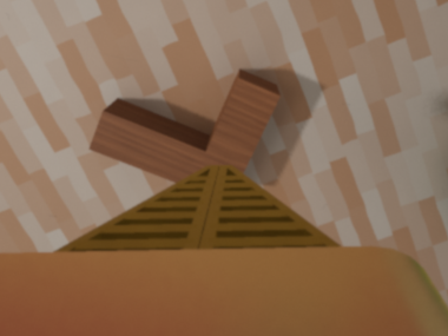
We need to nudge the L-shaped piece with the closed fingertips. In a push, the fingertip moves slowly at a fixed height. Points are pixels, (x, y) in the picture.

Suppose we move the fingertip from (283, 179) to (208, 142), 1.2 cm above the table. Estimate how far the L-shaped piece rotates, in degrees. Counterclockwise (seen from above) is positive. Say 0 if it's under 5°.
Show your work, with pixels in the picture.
In the picture, it goes mostly left.
The center of mass is at (196, 138).
The push's line passes through the center of mass.
Pushing left, through the center of mass, slides it with almost no turn.
Answer: 0
